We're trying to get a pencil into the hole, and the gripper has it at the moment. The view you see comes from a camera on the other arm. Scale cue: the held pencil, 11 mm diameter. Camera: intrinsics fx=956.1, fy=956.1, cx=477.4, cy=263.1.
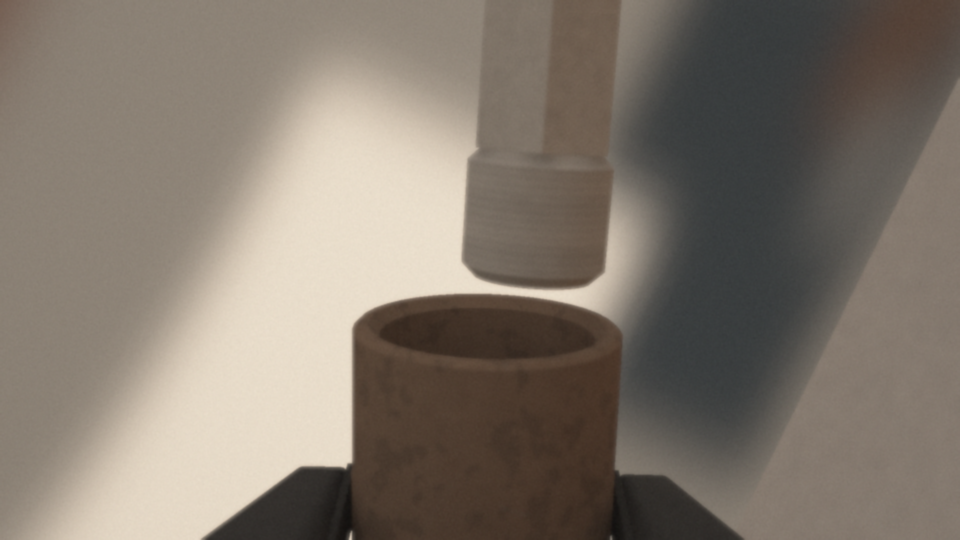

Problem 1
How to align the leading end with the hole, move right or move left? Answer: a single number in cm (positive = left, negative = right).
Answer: 0.33
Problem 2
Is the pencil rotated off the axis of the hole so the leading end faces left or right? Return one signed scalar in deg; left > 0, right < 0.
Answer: 2
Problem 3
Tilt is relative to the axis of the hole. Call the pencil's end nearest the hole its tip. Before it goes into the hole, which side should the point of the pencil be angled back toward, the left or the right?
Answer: It should be angled back toward the right.
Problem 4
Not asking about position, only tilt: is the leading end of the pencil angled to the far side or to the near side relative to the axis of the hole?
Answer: Near side
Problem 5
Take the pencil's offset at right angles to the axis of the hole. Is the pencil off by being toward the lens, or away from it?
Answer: Toward the lens, 3.2 mm.
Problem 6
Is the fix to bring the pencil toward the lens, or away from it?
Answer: Away from the lens, 3.2 mm.
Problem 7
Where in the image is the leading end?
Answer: (531, 277)
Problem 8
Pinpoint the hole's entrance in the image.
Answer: (487, 323)
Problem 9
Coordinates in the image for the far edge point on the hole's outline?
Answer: (490, 298)
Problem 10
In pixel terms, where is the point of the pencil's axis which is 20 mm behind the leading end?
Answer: (552, 8)
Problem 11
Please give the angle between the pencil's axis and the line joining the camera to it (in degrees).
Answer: 80 deg
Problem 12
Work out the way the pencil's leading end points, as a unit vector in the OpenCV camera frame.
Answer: [-0.06, 0.98, 0.17]
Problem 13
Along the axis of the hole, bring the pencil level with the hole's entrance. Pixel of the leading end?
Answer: (529, 336)
